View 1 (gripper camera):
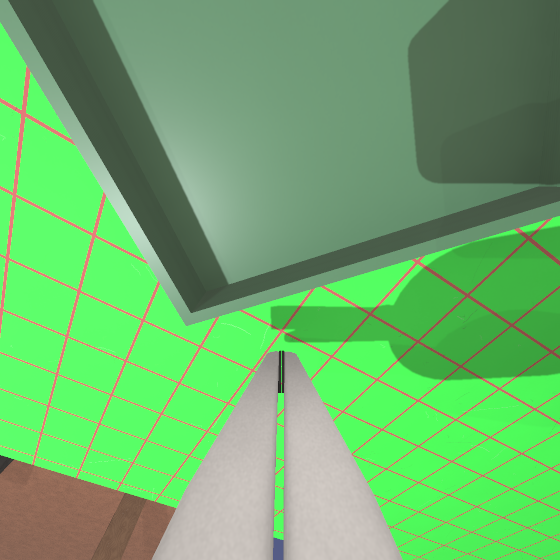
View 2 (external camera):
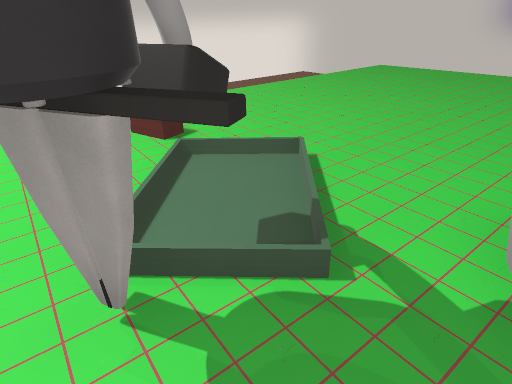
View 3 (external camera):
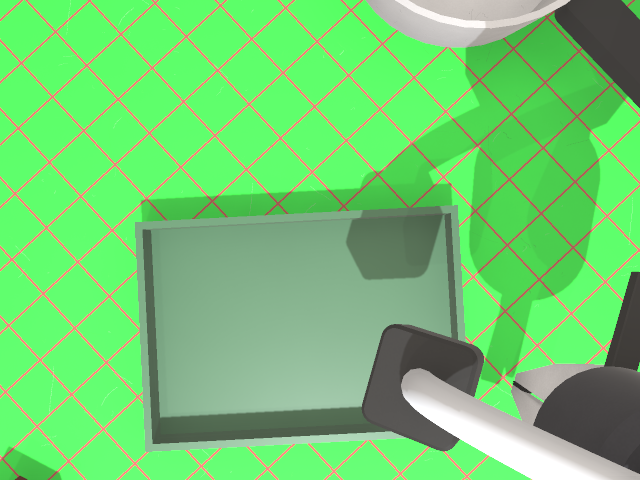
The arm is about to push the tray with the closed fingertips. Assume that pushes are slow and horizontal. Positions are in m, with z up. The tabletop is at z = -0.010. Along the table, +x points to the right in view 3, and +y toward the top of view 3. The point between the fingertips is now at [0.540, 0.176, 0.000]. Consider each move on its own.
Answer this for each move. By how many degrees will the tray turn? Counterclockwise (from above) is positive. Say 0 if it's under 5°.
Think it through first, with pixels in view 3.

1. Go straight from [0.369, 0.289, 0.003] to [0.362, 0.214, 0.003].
Center of mass: [303, 324]
Path: [204, 178] to [190, 316]
Looking along the push, its line passes 0.061 m right of the center of mass.
Pushing on the right turns it counterclockwise.
Answer: 26

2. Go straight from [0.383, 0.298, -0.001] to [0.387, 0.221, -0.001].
Center of mass: [303, 324]
Path: [231, 162] to [238, 301]
Looking along the push, its line passes 0.035 m right of the center of mass.
Pushing on the right turns it counterclockwise.
Answer: 21
